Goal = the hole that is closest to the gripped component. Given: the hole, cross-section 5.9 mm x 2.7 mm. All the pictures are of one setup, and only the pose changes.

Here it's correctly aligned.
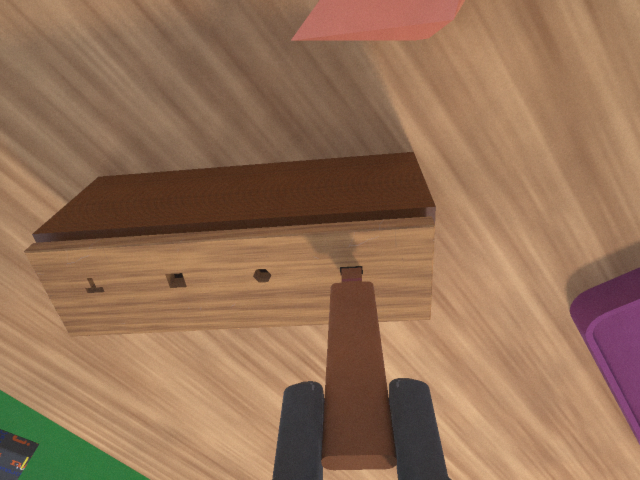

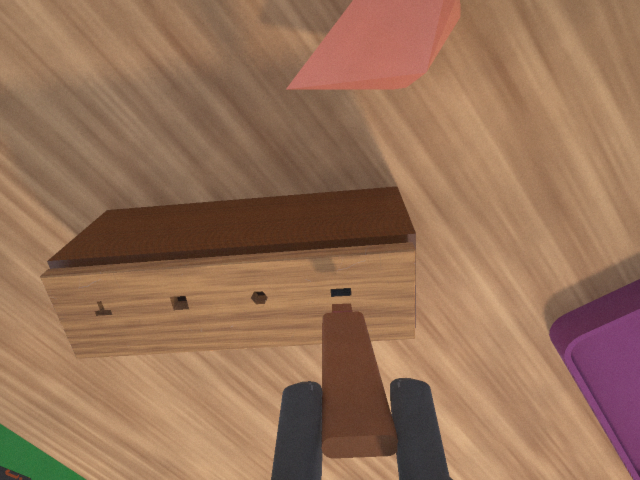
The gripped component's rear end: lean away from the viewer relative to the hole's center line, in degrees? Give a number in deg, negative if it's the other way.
-11
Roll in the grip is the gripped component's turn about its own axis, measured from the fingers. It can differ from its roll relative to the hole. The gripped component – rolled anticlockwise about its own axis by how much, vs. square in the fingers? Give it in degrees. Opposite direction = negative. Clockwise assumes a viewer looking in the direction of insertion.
-2
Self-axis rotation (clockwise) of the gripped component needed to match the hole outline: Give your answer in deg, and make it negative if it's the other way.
-3
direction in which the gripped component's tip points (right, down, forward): [-0.01, -0.27, 0.96]
